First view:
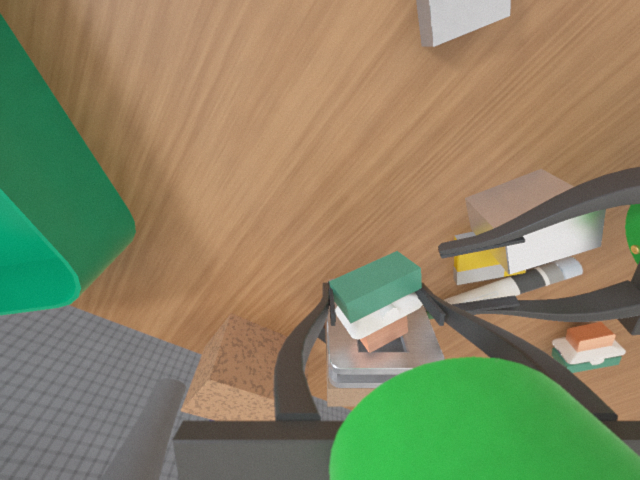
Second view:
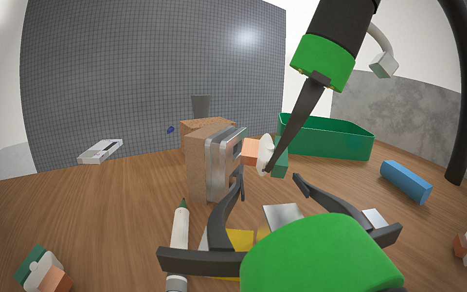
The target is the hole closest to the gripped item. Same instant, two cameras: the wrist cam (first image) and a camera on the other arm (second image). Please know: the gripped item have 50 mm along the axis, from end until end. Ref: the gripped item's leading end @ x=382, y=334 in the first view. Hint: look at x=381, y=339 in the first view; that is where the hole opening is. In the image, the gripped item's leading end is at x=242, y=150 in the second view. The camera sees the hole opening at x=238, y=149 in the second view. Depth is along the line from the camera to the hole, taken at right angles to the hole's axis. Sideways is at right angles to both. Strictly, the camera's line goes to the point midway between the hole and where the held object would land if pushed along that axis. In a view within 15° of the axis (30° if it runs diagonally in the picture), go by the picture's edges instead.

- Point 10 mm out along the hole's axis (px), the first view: x=383, y=329
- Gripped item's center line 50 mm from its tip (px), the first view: x=374, y=274
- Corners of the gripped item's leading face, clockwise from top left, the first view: x=358, y=336, x=393, y=318, x=406, y=333, x=370, y=352
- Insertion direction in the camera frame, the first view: [0.00, 0.82, 0.58]
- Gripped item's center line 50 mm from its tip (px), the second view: x=285, y=157
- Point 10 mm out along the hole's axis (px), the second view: x=246, y=151
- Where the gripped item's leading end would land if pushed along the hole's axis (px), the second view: x=238, y=149
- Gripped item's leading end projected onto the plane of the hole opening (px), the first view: x=381, y=339

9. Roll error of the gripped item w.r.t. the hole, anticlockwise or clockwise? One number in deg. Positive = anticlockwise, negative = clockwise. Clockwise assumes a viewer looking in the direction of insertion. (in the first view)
23.2

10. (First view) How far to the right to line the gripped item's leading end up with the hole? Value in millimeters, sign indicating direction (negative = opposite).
0

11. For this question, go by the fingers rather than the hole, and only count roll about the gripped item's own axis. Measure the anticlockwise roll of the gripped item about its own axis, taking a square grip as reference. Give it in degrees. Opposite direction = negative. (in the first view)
22.8

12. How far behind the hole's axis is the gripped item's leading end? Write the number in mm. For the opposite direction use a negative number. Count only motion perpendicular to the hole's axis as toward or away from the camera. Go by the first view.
0

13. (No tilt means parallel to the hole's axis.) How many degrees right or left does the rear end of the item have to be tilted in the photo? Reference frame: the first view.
12.6° right.

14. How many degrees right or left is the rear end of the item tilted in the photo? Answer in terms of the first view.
12.6° left.
